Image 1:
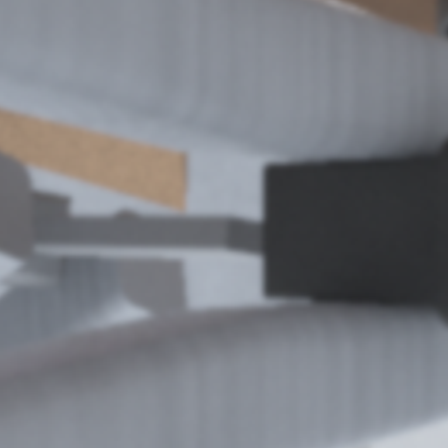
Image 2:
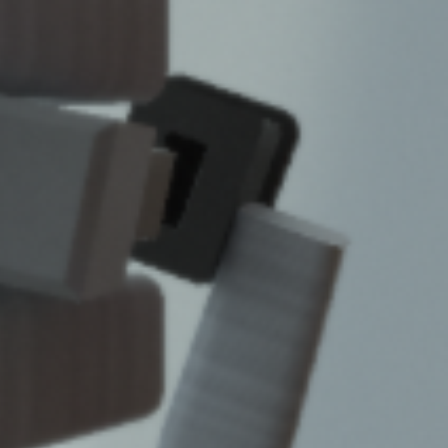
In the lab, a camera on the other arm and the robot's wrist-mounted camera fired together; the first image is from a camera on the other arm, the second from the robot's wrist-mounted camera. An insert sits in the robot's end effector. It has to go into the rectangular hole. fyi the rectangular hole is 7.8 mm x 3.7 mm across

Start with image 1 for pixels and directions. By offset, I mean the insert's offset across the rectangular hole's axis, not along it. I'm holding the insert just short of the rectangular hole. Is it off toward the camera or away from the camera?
It's off toward the camera.
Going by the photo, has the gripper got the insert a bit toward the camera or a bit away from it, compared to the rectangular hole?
A bit toward the camera, 1.3 mm.
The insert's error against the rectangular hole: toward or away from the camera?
Toward
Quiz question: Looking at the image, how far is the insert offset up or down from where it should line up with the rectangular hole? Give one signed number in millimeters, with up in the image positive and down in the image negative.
-0.7 mm
